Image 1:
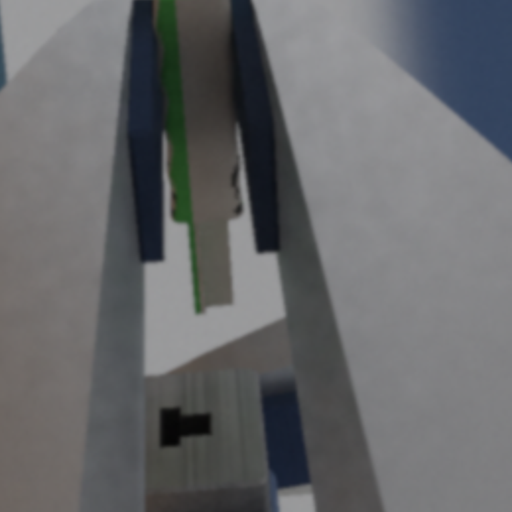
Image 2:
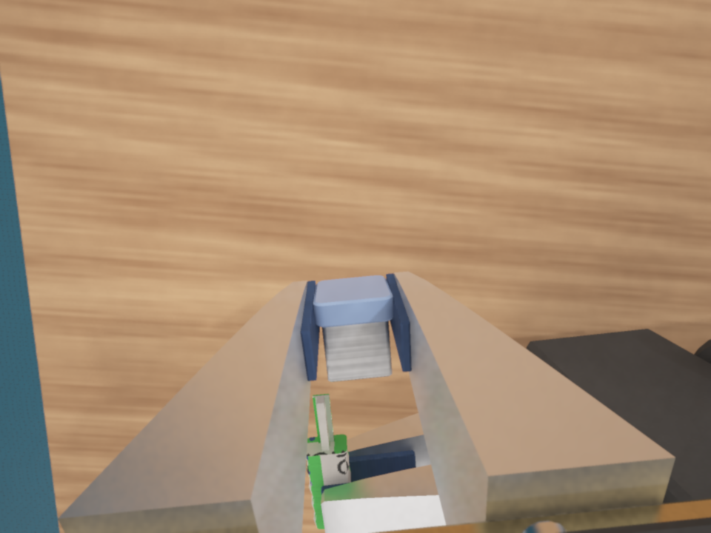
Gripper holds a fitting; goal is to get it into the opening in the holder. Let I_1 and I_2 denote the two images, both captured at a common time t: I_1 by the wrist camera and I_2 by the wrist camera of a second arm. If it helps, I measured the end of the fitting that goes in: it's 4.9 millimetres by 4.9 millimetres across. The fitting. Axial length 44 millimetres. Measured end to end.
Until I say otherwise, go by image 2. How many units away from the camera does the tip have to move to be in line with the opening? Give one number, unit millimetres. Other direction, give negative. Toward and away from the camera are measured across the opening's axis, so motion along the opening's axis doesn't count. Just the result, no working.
+3.7

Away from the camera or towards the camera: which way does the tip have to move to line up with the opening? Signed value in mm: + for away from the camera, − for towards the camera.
+3.7

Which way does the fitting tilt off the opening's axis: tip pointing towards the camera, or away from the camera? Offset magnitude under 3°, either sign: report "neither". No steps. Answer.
neither

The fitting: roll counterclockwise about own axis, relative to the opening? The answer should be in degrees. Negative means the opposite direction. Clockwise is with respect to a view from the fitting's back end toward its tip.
+1
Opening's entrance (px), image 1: (185, 425)
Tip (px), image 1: (213, 300)
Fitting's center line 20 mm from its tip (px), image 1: (203, 162)
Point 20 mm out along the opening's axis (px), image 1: (172, 284)
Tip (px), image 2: (320, 398)
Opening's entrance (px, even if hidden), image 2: (358, 363)
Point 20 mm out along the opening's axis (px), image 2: (363, 421)
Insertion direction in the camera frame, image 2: [-0.08, -0.96, -0.27]
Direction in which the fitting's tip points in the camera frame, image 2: [-0.09, -0.96, -0.27]
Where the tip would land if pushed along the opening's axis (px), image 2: (317, 375)
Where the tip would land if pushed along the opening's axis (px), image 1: (217, 350)
